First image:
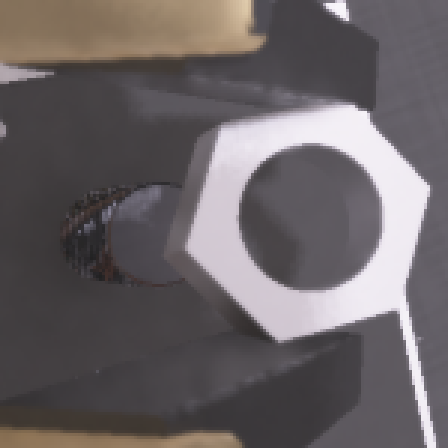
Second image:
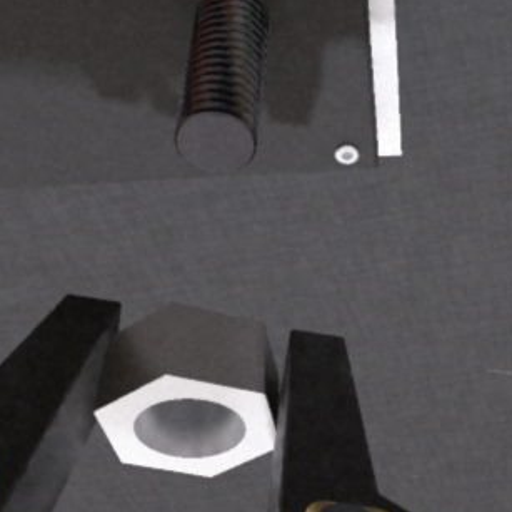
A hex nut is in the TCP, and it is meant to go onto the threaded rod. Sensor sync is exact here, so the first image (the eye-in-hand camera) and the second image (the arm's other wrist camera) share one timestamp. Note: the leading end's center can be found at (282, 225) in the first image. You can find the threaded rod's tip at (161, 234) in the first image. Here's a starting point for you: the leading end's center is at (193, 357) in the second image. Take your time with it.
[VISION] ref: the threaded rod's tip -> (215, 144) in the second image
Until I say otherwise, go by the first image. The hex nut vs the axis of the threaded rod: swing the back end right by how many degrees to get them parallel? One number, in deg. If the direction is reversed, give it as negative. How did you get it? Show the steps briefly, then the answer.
Leading end at (282, 225)
10 mm back along its center line: (312, 217)
If it were straight, that would be at (316, 225)
The difference has a component of 4.3 px left
At about 11.18 px/mm, that's 4.3 / 11.18 = 0.4 mm
Its back end leans asin(0.4 / 10) = 2° that way, so its leading end points right
=> +2
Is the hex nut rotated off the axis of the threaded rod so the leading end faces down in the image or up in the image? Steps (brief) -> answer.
Leading end at (282, 225)
10 mm back along its center line: (312, 217)
If it were straight, that would be at (316, 225)
The difference has a component of 7.7 px up in the image
At about 11.53 px/mm, that's 7.7 / 11.53 = 0.7 mm
Its back end leans asin(0.7 / 10) = 4° that way, so its leading end points down in the image
=> Down
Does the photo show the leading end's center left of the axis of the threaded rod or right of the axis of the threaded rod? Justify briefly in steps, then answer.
Leading end at (282, 225), threaded rod at (161, 234)
Gap along the axis ≈ 33.5 mm
Pushed straight on, it lands at (192, 228)
Its miss has a component of 31.1 px right
Scale that way ≈ 9.15 px/mm
Offset = 31.1 / 9.15 = 3.4 mm
=> Right
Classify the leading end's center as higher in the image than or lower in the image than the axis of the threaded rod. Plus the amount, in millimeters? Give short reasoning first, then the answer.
Leading end at (282, 225), threaded rod at (161, 234)
Gap along the axis ≈ 33.5 mm
Pushed straight on, it lands at (192, 228)
Its miss has a component of 6.0 px up in the image
Scale that way ≈ 9.03 px/mm
Offset = 6.0 / 9.03 = 0.7 mm
=> Higher, 0.7 mm
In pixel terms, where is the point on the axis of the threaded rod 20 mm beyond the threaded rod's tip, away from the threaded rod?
(207, 233)
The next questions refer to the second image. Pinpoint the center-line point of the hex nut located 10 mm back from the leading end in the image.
(190, 428)
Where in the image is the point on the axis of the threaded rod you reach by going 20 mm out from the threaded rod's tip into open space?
(200, 253)
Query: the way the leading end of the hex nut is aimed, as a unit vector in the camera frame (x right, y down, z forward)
[-0.03, -0.77, 0.63]
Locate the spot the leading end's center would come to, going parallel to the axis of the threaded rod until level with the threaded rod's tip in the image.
(219, 162)
